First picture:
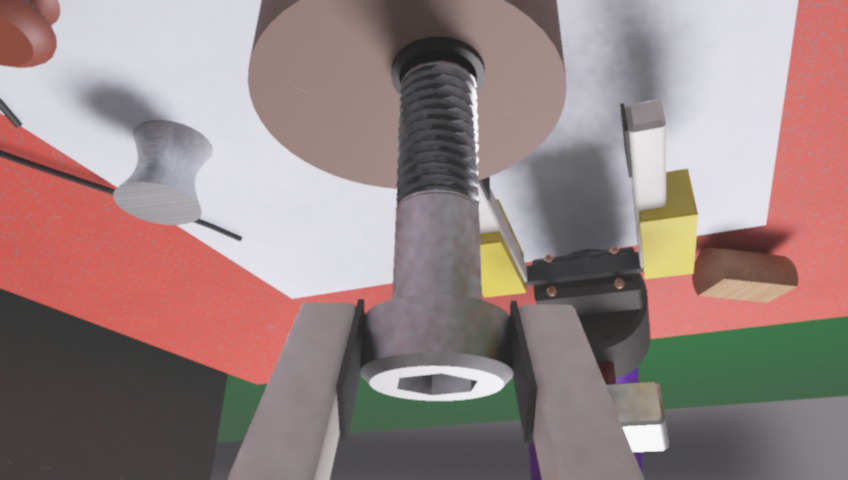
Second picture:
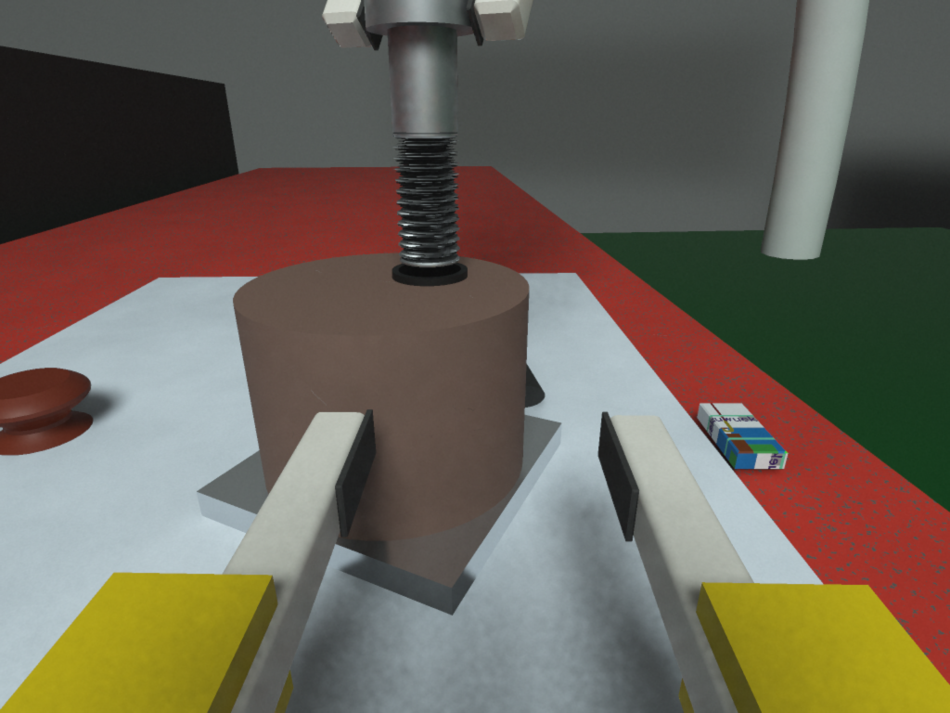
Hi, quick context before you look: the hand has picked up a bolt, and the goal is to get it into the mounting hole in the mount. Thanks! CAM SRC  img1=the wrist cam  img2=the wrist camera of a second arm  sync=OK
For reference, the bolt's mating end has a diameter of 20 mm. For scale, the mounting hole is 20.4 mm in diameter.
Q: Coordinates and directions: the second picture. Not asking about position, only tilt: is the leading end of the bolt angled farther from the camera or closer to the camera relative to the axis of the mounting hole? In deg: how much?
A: 0°
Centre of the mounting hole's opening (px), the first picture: (437, 78)
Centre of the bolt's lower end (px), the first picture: (438, 85)
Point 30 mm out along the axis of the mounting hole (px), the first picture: (437, 174)
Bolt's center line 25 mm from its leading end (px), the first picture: (437, 165)
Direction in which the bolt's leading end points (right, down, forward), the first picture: [0.01, -0.89, 0.46]
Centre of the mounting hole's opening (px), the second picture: (429, 268)
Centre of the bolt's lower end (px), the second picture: (429, 261)
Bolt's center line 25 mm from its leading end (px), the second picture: (427, 180)
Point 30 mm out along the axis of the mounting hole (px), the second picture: (426, 172)
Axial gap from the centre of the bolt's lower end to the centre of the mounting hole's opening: 2.5 mm
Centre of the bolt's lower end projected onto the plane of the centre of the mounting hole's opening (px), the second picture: (430, 268)
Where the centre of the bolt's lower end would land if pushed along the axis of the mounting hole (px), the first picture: (438, 78)
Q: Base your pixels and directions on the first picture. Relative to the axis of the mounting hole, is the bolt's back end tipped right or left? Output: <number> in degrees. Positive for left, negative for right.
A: 0
